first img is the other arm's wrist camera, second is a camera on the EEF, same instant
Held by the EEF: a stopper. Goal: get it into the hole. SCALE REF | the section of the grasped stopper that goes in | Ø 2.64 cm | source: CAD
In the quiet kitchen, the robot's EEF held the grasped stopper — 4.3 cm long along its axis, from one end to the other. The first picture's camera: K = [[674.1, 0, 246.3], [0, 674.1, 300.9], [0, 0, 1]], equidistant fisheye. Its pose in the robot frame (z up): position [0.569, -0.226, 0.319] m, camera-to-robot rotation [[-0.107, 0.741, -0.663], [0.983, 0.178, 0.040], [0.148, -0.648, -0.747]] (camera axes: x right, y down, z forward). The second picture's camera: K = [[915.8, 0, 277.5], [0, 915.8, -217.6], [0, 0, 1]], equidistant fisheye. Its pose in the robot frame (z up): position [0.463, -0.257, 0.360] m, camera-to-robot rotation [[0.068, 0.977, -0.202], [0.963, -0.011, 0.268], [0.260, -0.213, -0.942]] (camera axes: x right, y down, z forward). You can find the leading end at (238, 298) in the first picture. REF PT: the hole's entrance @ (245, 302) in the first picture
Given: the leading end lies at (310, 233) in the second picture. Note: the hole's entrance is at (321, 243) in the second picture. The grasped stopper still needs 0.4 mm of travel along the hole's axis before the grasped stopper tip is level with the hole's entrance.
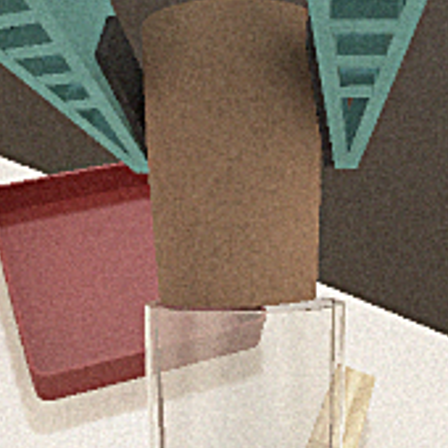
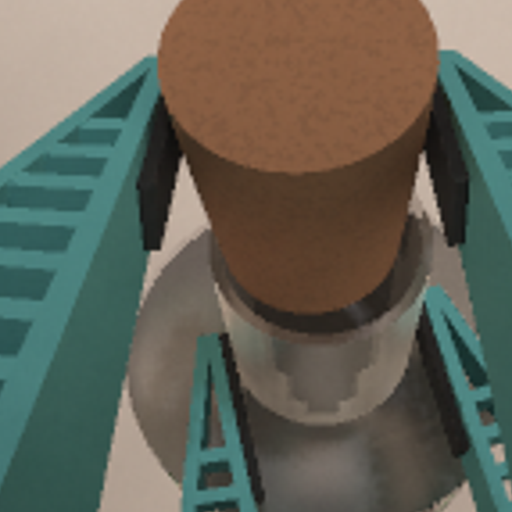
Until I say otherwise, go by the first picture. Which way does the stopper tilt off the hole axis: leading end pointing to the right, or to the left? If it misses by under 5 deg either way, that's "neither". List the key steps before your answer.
Leading end at (238, 298)
30 mm back along its center line: (233, 104)
If it were straight, that would be at (236, 104)
The difference has a component of 3.5 px to the left
At about 6.49 px/mm, that's 3.5 / 6.49 = 0.5 mm
Its back end leans asin(0.5 / 30) = 1° that way, so its leading end points to the right
=> neither

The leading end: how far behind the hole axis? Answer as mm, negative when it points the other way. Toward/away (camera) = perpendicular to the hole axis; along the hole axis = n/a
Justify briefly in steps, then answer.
The first picture: leading end at (238, 298), hole at (245, 302)
The second picture: leading end at (310, 233), hole at (321, 243)
Let g be the gap along the axis, d the offset away from the first picture's camera, and s the offset to the right in the first picture
s ≈ -1.1 mm
In the first picture it looks 0.5 mm out along the axis: 1.0 g + 0.09 d = 0.5
In the second picture it looks 1.4 mm out along the axis: 0.43 g + 0.88 d + 0.21 s = 1.4
Solving: g = 0.3 mm, d = 1.7 mm
=> 1.7

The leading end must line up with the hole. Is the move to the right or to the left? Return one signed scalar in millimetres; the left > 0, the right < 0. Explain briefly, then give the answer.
Leading end at (238, 298), hole at (245, 302)
Gap along the axis ≈ 0.4 mm
Pushed straight in, it lands at (238, 301)
Its miss has a component of 7.0 px to the left
Scale that way ≈ 6.55 px/mm
Offset = 7.0 / 6.55 = 1.1 mm
=> -1.1

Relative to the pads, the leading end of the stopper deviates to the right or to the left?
Right

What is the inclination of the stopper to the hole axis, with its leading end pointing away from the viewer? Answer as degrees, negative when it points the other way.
0
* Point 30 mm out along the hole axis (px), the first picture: (243, 105)
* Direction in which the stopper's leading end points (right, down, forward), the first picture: [0.03, 0.99, 0.10]
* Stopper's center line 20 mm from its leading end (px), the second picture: (305, 162)
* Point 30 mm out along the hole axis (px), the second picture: (320, 127)
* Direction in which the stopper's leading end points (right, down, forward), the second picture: [0.06, 0.80, 0.59]
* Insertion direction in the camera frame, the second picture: [0.04, 0.81, 0.59]
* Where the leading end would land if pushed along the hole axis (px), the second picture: (310, 234)

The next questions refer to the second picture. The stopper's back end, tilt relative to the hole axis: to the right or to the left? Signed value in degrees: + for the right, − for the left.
-1

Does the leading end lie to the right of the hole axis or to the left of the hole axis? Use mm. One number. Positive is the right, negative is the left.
-1.4

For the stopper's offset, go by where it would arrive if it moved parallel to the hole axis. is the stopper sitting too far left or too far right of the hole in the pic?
too far left
